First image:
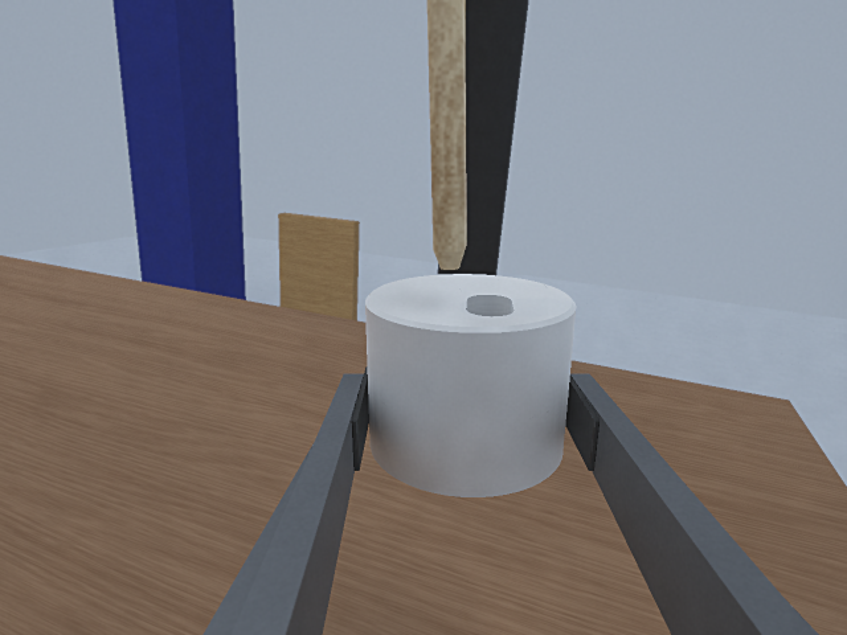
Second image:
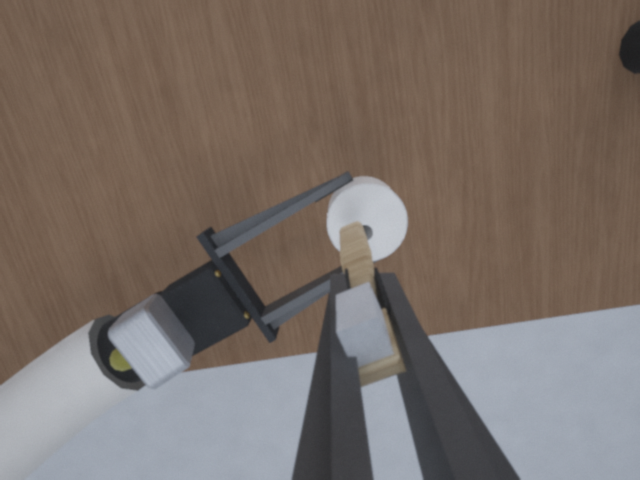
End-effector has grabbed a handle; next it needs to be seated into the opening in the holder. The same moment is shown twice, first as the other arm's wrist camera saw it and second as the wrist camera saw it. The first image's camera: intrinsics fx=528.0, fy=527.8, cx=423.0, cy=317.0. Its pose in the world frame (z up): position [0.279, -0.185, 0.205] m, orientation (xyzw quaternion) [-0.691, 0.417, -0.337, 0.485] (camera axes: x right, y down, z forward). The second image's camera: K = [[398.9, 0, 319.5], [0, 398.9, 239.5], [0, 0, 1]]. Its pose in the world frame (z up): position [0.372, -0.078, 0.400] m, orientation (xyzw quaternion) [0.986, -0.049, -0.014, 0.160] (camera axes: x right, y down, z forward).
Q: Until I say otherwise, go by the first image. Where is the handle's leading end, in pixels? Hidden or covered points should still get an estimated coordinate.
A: (450, 266)

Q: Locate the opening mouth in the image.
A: (489, 304)

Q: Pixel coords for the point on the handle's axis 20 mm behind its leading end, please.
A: (449, 166)

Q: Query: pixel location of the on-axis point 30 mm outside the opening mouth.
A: (495, 159)

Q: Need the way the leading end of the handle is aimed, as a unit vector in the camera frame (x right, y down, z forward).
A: [0.03, 0.96, 0.28]

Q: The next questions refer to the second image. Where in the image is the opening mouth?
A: (359, 235)

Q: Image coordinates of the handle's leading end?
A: (350, 227)

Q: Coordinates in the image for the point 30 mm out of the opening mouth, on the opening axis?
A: (362, 250)

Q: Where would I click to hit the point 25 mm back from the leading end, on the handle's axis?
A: (352, 237)

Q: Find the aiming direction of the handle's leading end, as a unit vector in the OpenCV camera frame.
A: [0.04, -0.23, 0.97]

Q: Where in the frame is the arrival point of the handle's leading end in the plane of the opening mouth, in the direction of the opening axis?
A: (350, 224)

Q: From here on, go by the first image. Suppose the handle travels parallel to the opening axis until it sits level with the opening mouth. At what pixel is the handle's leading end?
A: (450, 306)

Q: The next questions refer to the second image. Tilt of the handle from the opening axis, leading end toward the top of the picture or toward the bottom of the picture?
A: Down

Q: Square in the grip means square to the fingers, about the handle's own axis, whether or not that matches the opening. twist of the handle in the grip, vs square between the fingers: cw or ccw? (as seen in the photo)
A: ccw

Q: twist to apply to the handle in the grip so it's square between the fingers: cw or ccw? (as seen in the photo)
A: cw

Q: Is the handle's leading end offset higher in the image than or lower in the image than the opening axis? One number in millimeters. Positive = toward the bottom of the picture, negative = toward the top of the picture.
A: -7

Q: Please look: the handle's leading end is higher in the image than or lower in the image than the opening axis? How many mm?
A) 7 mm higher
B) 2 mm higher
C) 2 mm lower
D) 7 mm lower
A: A

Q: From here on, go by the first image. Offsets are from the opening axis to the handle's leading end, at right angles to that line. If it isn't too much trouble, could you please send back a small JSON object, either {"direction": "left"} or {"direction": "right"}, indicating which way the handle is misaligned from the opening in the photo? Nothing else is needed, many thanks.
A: {"direction": "left"}

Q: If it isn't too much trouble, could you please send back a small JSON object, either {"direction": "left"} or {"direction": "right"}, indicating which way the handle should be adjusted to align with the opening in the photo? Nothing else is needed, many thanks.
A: {"direction": "right"}
